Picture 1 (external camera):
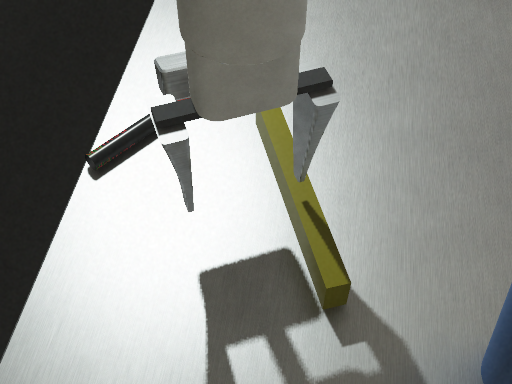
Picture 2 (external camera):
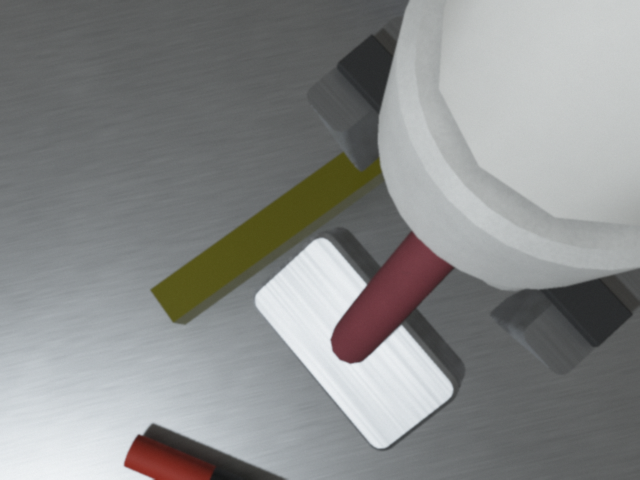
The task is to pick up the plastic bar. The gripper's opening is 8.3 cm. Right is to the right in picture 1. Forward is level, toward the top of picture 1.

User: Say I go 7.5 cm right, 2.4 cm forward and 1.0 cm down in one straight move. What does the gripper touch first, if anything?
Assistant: Nothing
